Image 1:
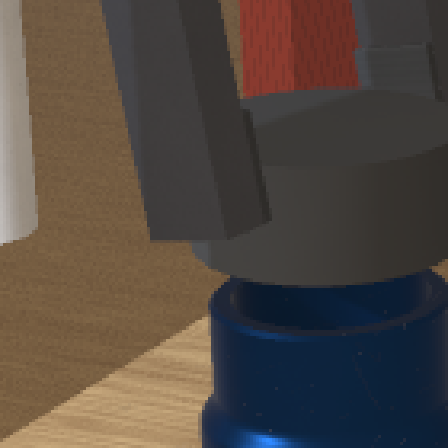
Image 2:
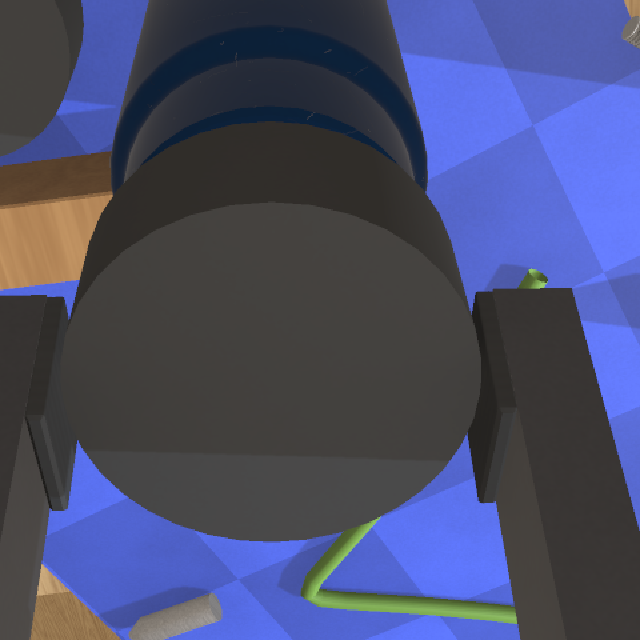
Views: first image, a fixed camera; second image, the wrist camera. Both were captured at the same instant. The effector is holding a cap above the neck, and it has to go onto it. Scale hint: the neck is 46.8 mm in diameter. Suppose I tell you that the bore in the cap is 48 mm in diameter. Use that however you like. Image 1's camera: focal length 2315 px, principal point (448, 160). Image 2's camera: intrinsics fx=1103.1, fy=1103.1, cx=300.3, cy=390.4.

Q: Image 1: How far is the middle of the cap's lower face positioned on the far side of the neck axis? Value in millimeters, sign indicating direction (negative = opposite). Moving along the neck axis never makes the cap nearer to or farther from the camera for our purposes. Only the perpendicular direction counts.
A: 0
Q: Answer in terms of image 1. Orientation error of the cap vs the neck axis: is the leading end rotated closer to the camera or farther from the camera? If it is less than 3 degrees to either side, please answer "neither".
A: neither
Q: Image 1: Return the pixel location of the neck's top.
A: (330, 292)
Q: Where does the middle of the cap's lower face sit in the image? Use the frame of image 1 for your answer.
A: (329, 239)
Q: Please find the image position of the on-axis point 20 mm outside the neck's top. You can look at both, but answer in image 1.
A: (326, 193)
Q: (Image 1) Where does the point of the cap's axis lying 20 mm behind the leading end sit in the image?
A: (325, 138)
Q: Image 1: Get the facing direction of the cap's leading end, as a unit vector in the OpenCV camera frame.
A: [0.02, 0.95, 0.30]
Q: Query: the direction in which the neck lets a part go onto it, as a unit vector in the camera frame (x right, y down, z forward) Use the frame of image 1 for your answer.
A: [0.03, 0.96, 0.29]
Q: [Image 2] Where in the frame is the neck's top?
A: (270, 258)
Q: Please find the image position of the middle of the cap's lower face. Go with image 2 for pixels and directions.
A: (271, 296)
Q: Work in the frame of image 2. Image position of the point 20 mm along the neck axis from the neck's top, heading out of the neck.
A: (271, 333)
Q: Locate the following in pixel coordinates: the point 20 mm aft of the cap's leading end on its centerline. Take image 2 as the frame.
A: (272, 379)
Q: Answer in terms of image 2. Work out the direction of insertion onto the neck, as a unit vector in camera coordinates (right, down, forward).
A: [-0.03, -0.60, 0.80]
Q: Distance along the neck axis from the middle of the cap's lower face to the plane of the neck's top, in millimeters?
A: 11 mm
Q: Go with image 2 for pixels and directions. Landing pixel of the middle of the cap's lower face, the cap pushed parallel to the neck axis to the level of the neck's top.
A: (270, 256)
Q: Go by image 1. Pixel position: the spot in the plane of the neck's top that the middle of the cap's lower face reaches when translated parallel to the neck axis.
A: (331, 293)
